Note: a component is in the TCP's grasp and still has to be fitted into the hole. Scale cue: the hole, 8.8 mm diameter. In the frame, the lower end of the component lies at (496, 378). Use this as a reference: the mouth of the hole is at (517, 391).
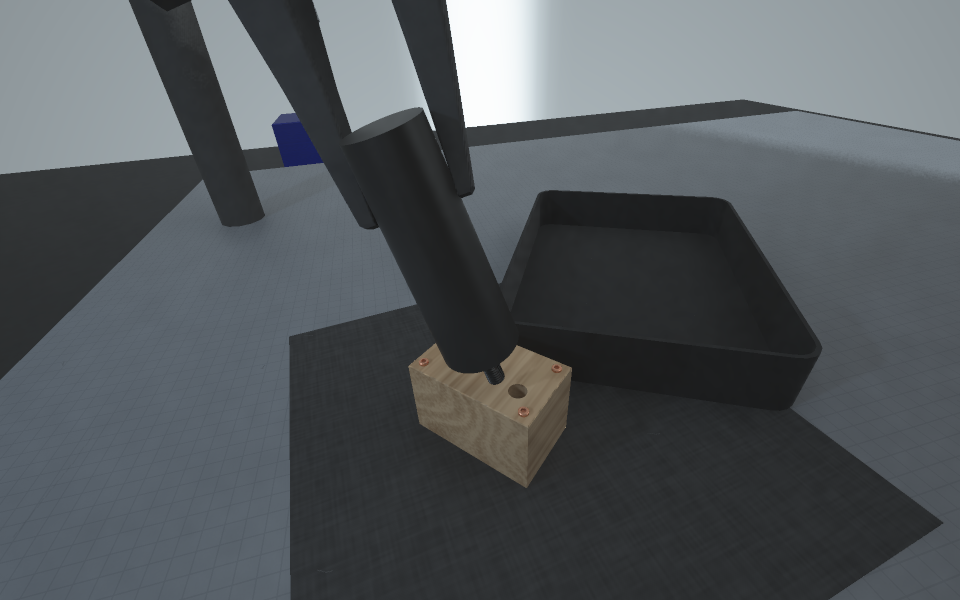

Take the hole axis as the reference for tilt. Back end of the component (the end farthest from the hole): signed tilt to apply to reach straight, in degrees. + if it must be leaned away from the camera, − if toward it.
3°
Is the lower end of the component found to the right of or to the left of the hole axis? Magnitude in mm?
Left, 9.3 mm
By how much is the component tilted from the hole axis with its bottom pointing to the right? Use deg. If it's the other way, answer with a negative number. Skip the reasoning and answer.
16
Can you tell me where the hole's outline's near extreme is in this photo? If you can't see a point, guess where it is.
(518, 398)
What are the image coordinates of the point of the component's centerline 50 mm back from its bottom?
(456, 290)
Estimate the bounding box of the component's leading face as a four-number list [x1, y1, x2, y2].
[488, 371, 504, 385]
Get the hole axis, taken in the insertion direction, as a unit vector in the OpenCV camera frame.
[0.04, 0.83, 0.55]
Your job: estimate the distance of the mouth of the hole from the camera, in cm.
19.2 cm
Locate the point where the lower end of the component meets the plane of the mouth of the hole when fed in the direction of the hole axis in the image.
(497, 392)
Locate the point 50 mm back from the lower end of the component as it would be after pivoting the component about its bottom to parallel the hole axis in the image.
(493, 281)
